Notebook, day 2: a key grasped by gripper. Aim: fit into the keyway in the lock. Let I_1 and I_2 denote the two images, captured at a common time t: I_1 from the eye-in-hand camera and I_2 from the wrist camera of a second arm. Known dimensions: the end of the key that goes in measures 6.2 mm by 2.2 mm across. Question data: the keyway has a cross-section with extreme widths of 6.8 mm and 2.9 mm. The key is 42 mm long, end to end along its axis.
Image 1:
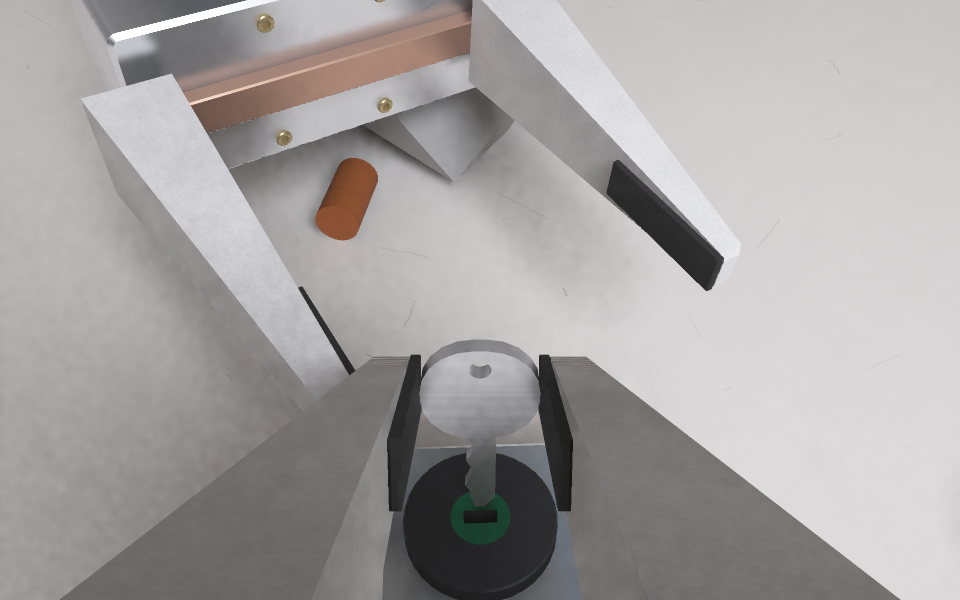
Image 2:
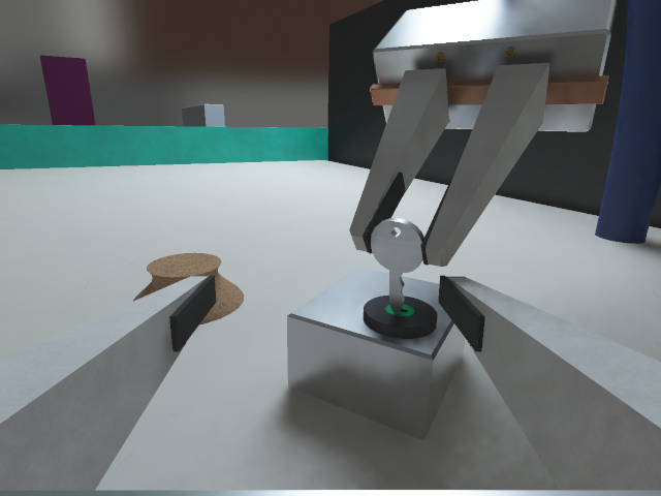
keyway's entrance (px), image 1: (480, 516)
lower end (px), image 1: (479, 501)
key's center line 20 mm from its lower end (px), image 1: (479, 434)
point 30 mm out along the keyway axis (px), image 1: (480, 433)
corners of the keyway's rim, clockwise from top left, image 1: (463, 510), (496, 509), (497, 522), (463, 523)
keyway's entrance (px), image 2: (399, 309)
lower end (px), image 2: (397, 312)
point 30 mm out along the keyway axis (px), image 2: (405, 243)
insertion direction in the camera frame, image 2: [-0.02, 0.95, 0.31]
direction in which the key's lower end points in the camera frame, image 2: [0.08, 0.90, 0.44]
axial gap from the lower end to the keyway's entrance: 0.3 mm
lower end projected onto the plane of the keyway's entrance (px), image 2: (397, 312)
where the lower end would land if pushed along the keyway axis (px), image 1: (479, 502)
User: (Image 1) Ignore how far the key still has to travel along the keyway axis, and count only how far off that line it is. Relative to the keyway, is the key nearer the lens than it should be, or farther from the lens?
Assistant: Farther
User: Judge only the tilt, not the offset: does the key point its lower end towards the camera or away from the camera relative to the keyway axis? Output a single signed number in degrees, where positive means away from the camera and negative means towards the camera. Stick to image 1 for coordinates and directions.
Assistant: -10
